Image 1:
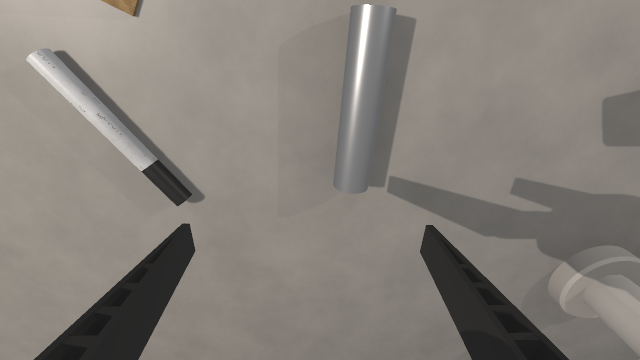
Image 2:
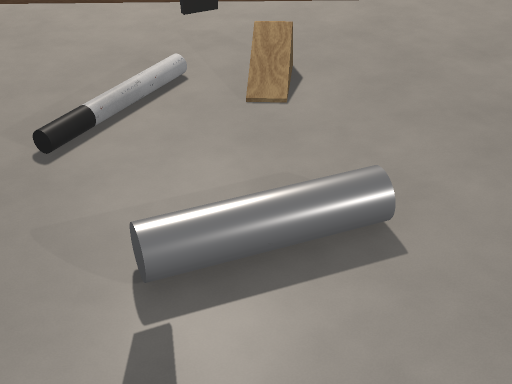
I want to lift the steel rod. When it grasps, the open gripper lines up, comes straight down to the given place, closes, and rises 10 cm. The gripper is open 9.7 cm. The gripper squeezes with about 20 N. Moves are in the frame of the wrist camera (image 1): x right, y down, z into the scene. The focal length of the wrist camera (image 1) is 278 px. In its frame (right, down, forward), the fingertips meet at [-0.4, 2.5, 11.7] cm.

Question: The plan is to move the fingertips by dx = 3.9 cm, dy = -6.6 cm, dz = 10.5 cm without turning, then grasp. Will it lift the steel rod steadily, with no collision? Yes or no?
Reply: Yes

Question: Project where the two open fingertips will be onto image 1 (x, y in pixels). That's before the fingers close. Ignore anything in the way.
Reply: [302, 126] and [422, 128]
